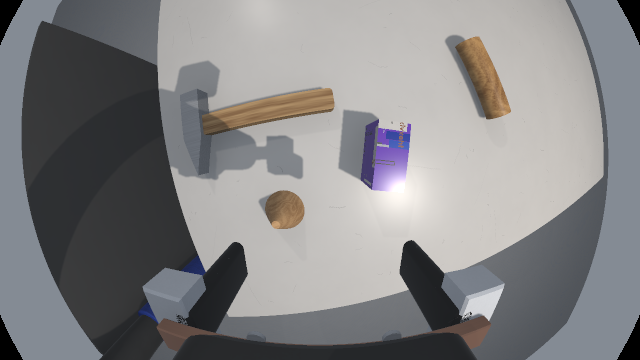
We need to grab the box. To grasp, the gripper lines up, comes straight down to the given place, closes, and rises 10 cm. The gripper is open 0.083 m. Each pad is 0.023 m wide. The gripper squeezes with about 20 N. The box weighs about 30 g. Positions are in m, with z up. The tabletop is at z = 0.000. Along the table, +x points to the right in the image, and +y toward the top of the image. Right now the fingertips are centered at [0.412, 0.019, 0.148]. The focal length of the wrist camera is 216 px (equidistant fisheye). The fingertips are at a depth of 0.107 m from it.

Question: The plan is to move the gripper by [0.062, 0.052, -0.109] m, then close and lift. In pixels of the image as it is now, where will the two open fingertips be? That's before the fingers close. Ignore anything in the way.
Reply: [343, 154] and [422, 155]

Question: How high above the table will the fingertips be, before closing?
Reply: 0.040 m

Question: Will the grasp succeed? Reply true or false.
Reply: true

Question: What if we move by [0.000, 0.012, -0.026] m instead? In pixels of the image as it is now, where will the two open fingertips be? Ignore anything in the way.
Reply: [257, 224] and [389, 222]

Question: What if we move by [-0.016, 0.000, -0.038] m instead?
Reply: [243, 232] and [360, 233]
